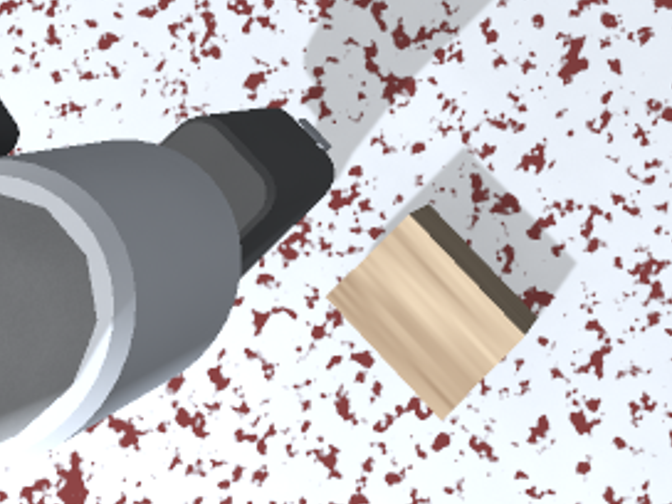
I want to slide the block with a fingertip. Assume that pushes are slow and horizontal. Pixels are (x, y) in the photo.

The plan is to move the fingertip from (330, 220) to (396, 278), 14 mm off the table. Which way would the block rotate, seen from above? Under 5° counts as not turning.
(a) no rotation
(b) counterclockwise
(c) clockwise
a
